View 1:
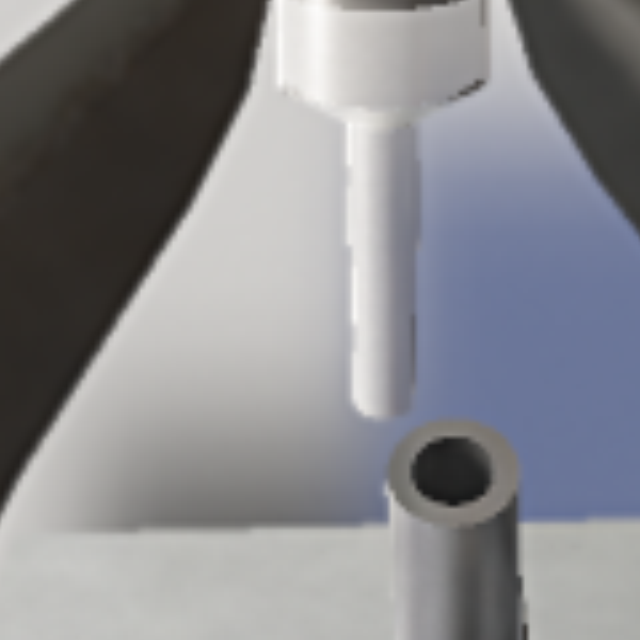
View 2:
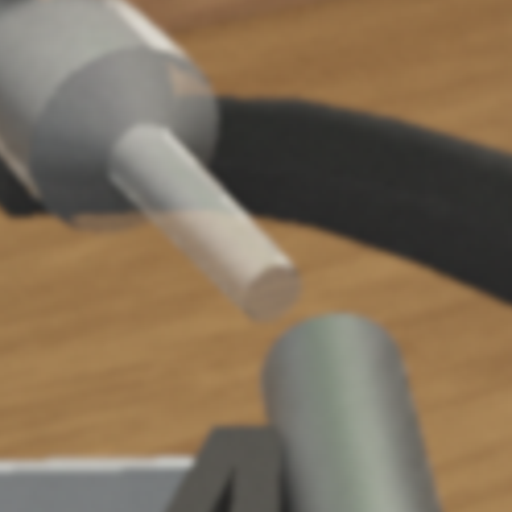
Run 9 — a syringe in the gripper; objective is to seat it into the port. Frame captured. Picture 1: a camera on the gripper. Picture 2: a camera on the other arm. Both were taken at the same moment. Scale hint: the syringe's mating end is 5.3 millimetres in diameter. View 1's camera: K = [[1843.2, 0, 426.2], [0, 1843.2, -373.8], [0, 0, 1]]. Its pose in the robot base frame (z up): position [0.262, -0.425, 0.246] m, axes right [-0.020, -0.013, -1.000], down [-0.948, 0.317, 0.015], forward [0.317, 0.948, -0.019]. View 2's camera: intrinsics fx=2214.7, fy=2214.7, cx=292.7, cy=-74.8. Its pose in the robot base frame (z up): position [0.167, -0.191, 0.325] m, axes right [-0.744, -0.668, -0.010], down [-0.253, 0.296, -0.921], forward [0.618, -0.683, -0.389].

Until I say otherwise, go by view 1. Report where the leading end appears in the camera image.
(385,404)

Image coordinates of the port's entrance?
(453,470)

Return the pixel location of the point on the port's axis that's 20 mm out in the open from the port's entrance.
(446,250)

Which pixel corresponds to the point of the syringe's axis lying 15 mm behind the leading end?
(383,199)

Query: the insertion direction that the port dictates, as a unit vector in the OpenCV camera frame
[0.03, 0.92, 0.40]

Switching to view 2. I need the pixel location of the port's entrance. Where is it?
(332,375)

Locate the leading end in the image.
(272,293)

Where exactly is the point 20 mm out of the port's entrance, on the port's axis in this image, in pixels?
(298,212)

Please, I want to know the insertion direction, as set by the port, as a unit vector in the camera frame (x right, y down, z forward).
[0.11, 0.41, -0.91]

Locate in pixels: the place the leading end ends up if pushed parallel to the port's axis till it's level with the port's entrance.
(277,317)

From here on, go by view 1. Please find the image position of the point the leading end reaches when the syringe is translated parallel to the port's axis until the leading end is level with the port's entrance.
(386,433)

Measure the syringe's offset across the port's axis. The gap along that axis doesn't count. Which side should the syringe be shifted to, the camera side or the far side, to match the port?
The camera side, 3.6 mm.

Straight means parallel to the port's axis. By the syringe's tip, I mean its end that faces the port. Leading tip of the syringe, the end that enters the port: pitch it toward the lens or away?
Away

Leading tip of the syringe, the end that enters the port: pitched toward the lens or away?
Toward the lens

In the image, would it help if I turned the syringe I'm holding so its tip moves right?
Yes

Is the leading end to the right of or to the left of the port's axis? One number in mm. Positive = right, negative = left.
-4.7

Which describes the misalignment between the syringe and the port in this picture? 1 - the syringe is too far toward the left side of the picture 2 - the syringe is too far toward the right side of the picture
1
